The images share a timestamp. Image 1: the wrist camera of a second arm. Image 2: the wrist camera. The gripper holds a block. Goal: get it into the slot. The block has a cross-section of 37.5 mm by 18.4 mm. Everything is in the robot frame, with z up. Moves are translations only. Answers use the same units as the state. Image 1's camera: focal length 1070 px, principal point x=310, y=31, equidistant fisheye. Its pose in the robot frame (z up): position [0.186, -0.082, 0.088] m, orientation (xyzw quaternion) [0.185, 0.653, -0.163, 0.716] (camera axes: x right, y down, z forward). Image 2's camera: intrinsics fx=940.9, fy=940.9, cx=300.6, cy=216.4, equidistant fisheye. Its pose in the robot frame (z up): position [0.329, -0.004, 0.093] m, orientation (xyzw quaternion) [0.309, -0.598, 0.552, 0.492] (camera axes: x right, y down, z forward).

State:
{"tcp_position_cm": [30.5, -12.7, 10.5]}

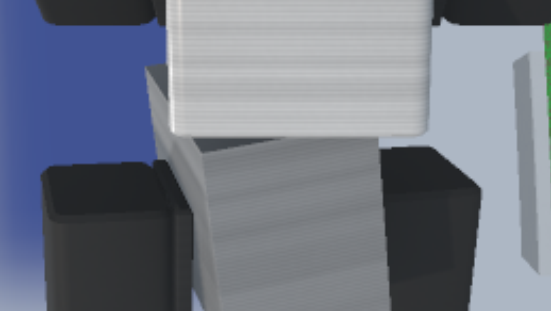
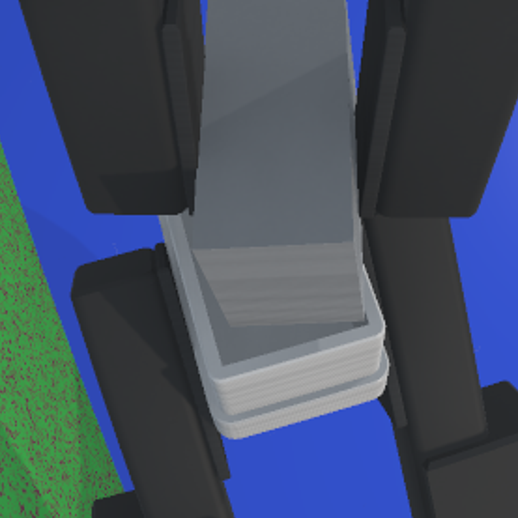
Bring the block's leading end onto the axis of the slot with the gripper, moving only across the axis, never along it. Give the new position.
[30.5, -12.7, 9.9]
